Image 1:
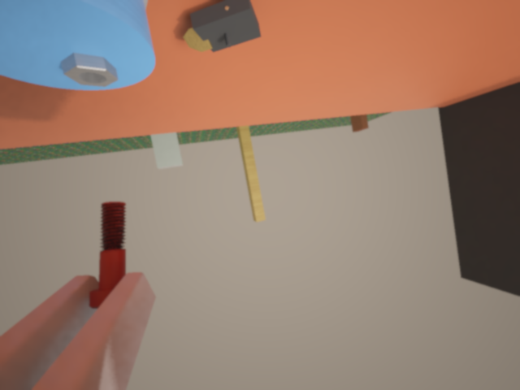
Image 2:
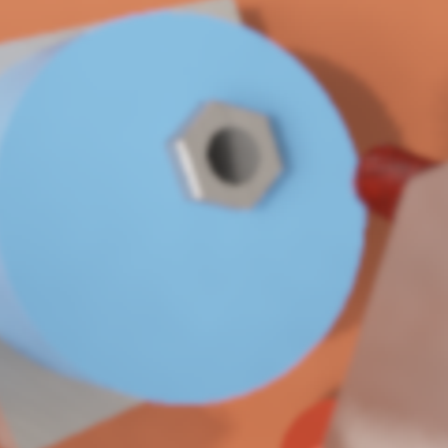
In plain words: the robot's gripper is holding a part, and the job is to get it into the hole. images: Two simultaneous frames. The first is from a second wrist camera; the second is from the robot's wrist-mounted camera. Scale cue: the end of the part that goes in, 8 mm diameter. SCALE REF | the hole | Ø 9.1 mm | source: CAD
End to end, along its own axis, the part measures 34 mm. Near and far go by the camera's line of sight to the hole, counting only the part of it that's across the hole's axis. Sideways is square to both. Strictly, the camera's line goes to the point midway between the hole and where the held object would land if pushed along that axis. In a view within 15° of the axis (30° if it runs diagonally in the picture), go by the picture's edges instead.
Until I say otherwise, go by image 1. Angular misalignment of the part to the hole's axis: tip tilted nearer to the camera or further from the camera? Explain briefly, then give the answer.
If it were straight, the part would be seen about 90° from end-on
It's seen about 78° from end-on
Its back end leans 90 - 78 = 12° nearer to the camera, so its tip points further from the camera
So: further
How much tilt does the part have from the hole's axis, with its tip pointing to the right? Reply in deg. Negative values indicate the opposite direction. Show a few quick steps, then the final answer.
Tip at [113, 203]
30 mm back along its center line: [112, 289]
If it were straight, that would be at [130, 280]
The difference has a component of 18.8 px to the left
At about 3.45 px/mm, that's 18.8 / 3.45 = 5.4 mm
Its back end leans asin(5.4 / 30) = 10° that way, so its tip points to the right
So: 10
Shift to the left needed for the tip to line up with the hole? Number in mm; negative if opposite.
-2.0
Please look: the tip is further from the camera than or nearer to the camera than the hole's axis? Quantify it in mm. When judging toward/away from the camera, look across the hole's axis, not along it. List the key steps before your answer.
Image 1: tip at [113, 203], hole at [92, 78]
Image 2: tip at [382, 178], hole at [233, 155]
Let g be the gap along the axis, d the offset away from image 1's camera, and s the offset to the right in image 1
s ≈ -2.0 mm
In image 1 it looks 42.0 mm out along the axis: 0.91 g + 0.42 d = 42.0
In image 2 it looks 15.2 mm out along the axis: 0.47 g + 0.86 d - 0.2 s = 15.2
Solving: g = 51.1 mm, d = -10.7 mm
So: nearer, 10.7 mm
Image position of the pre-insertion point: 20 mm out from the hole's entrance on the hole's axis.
[103, 127]
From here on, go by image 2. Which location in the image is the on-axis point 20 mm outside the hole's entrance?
[303, 147]
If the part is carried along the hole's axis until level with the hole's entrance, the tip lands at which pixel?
[176, 192]
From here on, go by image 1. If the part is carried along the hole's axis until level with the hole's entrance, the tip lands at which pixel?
[83, 63]
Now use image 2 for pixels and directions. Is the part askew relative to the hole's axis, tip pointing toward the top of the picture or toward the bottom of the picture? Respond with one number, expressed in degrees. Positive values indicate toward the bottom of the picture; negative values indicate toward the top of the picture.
-13
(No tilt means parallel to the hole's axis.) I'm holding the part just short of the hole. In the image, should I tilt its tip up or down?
Down
